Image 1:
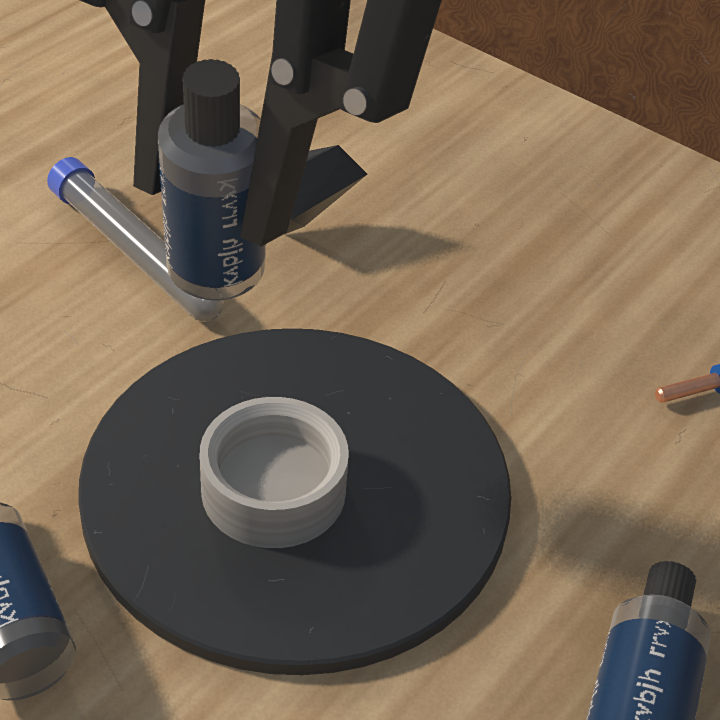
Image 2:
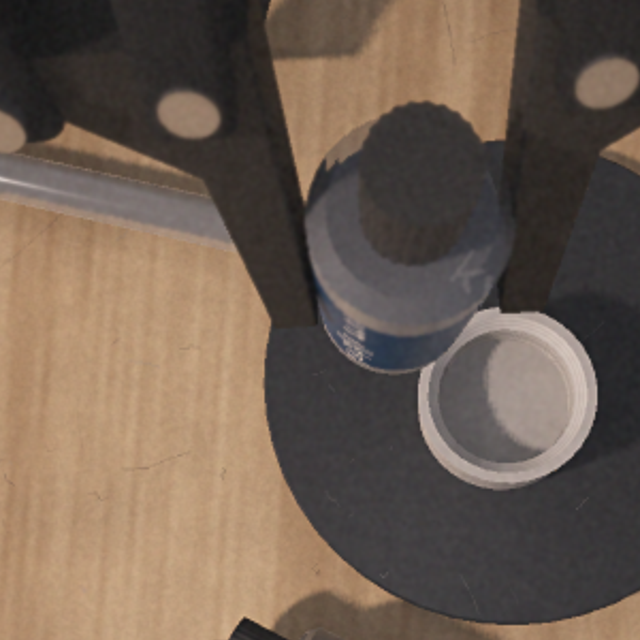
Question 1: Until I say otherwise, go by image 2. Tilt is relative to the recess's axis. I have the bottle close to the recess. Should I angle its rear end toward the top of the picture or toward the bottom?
Top
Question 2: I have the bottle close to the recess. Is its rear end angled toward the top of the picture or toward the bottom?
Bottom
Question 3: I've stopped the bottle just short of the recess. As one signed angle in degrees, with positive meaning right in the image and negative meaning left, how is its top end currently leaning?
5°
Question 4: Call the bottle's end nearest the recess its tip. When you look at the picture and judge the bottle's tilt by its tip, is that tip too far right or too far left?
The tip is too far left.
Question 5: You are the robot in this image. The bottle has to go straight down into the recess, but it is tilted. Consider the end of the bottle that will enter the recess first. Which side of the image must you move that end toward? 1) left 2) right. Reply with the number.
2
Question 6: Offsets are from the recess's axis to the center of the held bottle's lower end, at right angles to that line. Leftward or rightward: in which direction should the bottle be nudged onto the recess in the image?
Rightward
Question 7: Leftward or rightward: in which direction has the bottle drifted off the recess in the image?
Leftward
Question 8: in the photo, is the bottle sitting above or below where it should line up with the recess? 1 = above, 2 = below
1
